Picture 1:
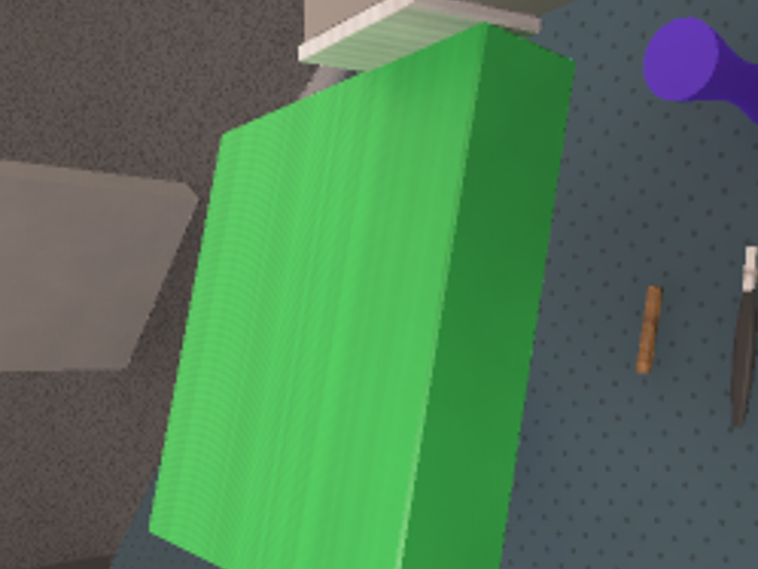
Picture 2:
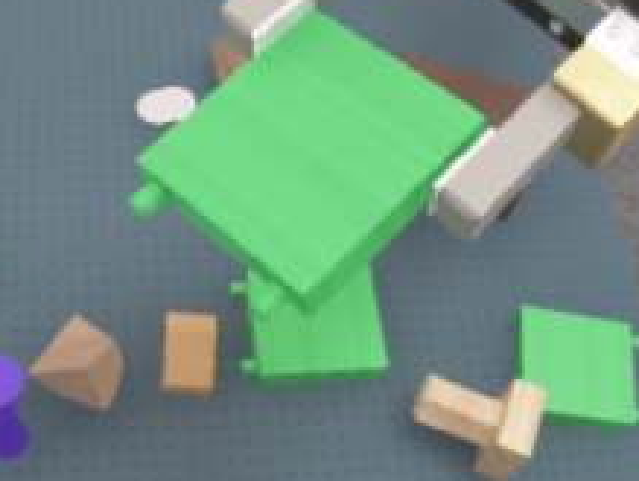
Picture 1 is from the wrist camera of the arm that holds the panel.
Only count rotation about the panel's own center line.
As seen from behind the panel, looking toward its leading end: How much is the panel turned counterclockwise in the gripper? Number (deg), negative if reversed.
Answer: -11.0
